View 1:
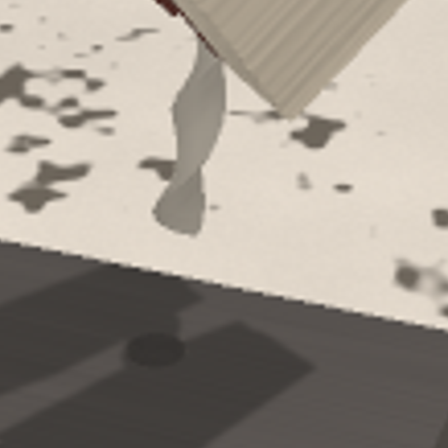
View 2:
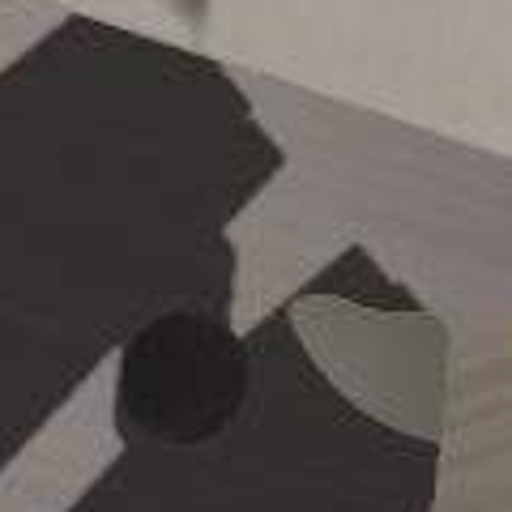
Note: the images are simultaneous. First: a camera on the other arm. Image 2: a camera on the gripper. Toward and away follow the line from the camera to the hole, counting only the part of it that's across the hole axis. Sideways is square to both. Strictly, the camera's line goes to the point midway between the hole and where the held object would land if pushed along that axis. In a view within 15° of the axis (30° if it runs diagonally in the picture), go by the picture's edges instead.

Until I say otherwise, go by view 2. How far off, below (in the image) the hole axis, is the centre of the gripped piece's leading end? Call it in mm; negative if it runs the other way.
-4.2
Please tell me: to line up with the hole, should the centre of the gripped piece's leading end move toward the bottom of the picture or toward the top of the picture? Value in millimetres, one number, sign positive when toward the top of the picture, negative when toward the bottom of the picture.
-4.2
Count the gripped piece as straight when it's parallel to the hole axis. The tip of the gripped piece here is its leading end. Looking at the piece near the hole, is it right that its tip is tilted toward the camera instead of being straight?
Yes
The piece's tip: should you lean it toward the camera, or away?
away
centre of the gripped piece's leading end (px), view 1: [176, 224]
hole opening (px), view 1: [155, 350]
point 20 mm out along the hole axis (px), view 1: [154, 143]
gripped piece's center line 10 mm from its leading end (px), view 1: [194, 131]
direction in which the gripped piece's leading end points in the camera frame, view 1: [-0.15, 0.65, 0.74]
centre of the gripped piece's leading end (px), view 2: [333, 322]
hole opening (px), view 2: [185, 377]
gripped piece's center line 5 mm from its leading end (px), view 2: [407, 367]
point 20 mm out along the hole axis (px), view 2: [401, 479]
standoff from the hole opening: 10.3 mm
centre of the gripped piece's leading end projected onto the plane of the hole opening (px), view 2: [225, 278]
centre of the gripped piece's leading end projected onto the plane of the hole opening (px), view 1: [176, 326]
